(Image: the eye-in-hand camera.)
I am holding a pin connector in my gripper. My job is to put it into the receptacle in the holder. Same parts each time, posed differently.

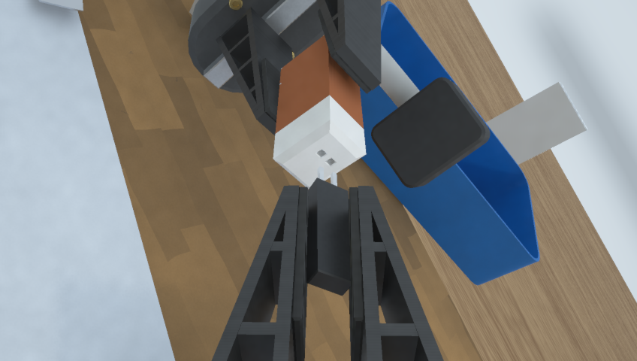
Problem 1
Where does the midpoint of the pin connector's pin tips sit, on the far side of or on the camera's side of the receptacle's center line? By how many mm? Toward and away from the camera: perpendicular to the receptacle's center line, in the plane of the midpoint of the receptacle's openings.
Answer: 1.4 mm to the camera's side
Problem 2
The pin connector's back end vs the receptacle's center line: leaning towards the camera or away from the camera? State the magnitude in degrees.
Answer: 2° towards
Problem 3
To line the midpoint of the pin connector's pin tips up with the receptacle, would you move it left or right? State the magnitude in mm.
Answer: 0.2 mm left
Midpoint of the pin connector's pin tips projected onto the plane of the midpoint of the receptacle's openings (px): [326, 153]

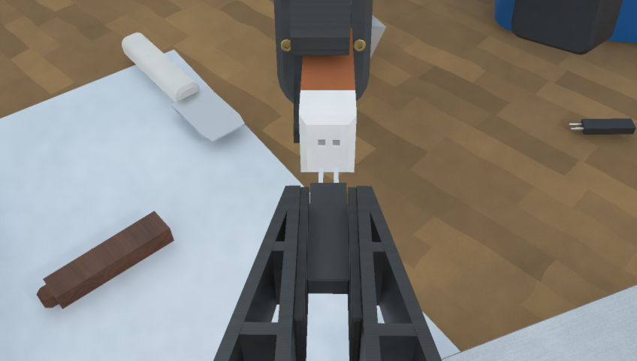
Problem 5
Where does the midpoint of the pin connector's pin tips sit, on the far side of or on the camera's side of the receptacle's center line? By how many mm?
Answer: 0.0 mm
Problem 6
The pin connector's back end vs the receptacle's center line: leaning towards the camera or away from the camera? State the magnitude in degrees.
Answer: 0°
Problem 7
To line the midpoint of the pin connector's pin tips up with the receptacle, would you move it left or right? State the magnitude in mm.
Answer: 0.0 mm
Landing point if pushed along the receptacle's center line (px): [328, 143]

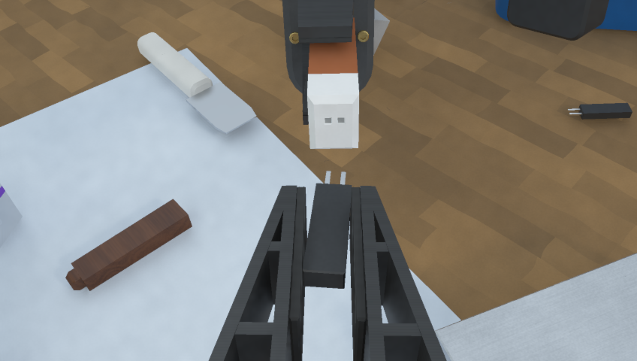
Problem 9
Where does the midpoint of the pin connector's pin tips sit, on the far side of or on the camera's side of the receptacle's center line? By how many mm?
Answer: 4.1 mm to the camera's side
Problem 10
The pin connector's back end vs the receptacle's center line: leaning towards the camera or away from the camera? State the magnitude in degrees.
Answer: 5° towards
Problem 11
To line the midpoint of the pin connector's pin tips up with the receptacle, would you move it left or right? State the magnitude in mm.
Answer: 0.3 mm left
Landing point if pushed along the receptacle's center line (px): [335, 108]

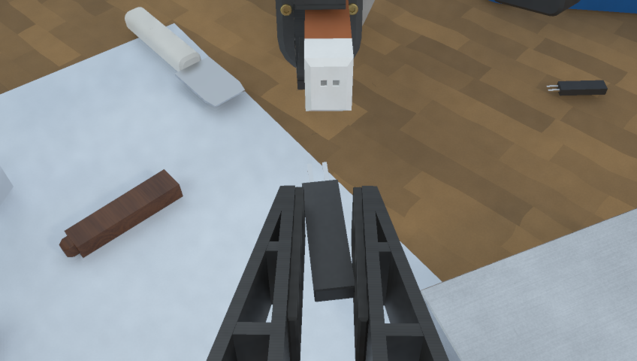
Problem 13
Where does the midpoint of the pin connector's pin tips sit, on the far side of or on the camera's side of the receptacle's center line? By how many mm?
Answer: 5.2 mm to the camera's side
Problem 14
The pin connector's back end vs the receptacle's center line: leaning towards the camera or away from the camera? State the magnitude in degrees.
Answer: 6° away
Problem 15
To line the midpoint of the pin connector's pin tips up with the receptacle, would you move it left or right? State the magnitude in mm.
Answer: 3.8 mm right
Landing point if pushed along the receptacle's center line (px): [316, 68]

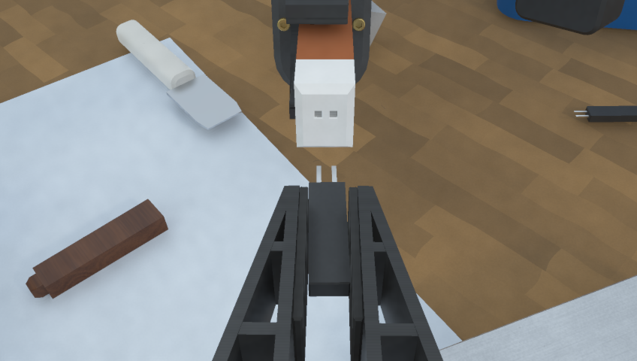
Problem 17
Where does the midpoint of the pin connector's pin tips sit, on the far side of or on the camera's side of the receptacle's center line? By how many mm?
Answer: 9.3 mm to the far side
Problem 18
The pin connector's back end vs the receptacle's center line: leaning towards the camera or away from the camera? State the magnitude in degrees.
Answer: 3° away
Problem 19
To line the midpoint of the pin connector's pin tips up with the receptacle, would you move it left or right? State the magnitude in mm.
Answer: 0.3 mm left
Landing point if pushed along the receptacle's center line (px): [326, 145]

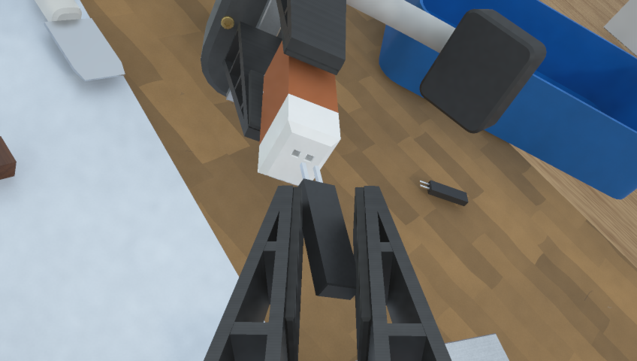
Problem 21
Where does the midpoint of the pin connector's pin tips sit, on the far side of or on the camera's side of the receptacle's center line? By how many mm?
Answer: 2.5 mm to the camera's side
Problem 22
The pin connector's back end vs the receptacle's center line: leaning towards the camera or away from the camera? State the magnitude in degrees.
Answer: 5° away
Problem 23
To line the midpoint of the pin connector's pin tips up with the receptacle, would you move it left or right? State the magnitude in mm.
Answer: 1.5 mm left
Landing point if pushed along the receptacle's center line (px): [308, 148]
